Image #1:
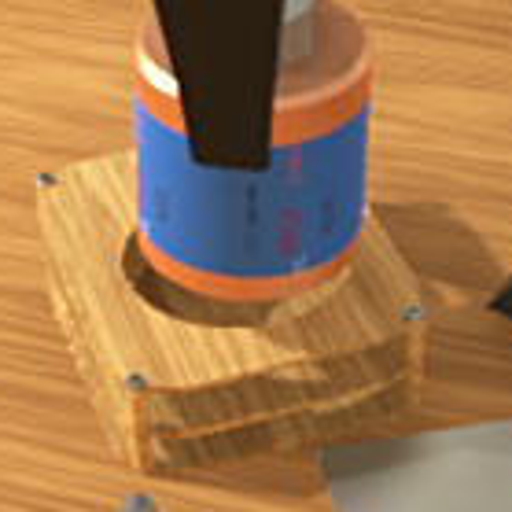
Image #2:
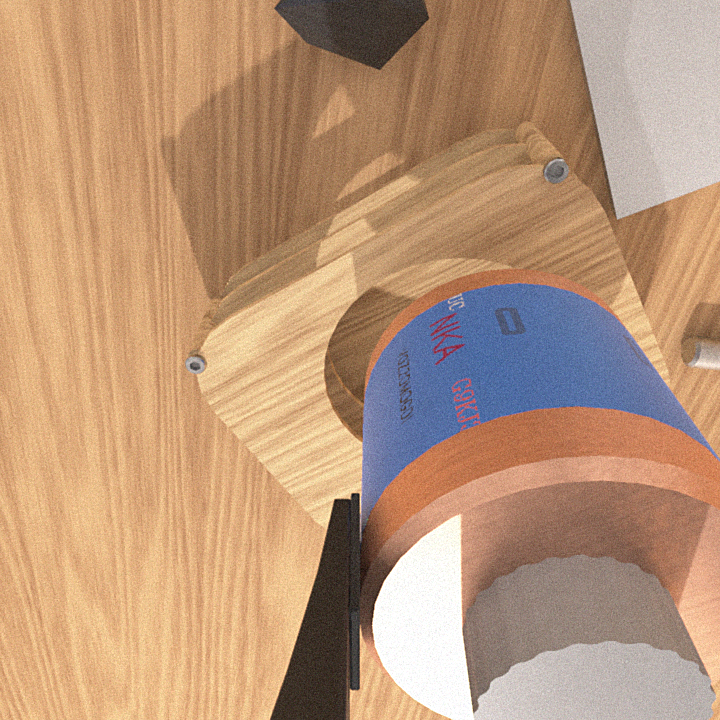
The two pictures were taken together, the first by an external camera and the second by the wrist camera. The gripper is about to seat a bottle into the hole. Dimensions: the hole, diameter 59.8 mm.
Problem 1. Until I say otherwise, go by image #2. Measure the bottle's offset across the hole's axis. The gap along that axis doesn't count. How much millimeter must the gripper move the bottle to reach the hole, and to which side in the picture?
9.2 mm to the left
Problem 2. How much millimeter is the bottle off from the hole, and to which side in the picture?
9.2 mm to the right
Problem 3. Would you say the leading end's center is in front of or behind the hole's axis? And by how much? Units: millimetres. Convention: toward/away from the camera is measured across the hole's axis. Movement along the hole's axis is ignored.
In front, 3.1 mm
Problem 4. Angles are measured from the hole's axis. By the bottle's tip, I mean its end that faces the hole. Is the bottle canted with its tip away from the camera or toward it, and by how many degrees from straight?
Tip away from the camera, 3°
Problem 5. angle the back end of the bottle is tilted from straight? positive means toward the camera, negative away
+3°
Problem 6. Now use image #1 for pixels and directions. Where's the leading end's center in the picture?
[249, 235]
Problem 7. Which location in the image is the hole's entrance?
[236, 253]
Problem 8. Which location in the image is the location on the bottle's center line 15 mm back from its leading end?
[249, 187]
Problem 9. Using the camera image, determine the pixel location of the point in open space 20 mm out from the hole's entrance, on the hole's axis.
[232, 192]
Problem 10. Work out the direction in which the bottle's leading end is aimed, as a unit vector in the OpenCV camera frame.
[0.04, 0.82, 0.57]
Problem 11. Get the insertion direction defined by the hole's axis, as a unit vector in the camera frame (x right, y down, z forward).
[0.10, 0.81, 0.57]
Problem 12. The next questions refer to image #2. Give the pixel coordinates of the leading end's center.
[496, 387]
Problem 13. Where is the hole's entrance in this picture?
[450, 374]
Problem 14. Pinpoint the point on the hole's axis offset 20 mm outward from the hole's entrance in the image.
[461, 429]
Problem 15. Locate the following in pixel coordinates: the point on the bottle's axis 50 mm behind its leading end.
[550, 574]
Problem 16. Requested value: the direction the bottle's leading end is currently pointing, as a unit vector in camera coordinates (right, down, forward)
[0.02, -0.52, 0.86]
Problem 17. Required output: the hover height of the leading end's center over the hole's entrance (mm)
12.7 mm
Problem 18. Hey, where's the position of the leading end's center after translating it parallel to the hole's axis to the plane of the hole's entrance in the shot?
[486, 354]
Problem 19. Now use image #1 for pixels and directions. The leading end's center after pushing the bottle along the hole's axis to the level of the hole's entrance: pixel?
[251, 274]
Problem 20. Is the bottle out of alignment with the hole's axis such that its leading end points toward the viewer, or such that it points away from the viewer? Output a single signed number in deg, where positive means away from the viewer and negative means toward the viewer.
0
